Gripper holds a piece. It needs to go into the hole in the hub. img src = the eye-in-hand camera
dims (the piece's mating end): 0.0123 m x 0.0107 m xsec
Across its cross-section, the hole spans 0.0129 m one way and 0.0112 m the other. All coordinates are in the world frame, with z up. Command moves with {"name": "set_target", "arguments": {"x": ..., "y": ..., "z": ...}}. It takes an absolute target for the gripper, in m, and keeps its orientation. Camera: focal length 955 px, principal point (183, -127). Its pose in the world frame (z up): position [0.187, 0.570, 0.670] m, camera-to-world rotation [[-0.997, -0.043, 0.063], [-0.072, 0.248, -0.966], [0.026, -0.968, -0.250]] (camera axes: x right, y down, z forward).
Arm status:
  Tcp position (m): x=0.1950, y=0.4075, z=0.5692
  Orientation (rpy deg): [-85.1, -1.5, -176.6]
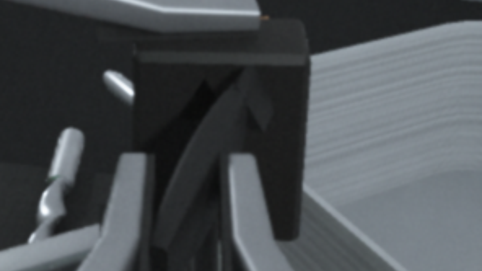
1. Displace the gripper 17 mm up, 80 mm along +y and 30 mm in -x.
{"name": "set_target", "arguments": {"x": 0.1650, "y": 0.4875, "z": 0.5862}}
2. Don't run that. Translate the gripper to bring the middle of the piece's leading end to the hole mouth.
{"name": "set_target", "arguments": {"x": 0.2058, "y": 0.4060, "z": 0.5610}}
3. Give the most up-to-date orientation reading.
[-85.1, -1.5, -176.6]
